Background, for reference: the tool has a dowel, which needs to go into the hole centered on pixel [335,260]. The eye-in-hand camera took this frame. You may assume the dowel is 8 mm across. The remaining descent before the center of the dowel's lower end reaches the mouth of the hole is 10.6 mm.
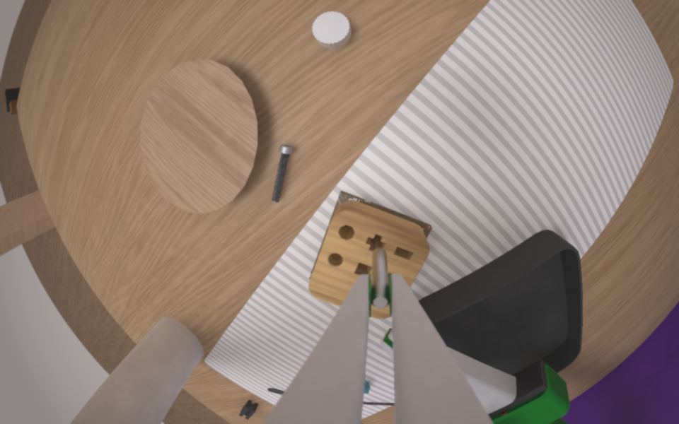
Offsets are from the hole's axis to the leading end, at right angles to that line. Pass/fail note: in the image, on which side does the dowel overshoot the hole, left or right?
Right
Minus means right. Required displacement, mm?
25.1 mm
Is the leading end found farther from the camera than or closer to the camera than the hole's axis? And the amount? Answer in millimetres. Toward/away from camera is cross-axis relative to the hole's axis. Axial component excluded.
Closer, 14.8 mm
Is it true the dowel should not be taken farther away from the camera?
No
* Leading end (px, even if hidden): (379, 253)
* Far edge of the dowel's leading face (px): (378, 257)
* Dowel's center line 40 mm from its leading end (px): (380, 296)
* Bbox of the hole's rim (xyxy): [328, 253, 342, 266]
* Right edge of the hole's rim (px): (342, 261)
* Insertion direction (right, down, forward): [0.13, -0.32, 0.94]
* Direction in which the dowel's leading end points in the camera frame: [0.12, -0.32, 0.94]
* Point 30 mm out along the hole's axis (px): (327, 287)
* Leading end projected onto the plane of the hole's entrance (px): (379, 245)
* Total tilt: 0.3°
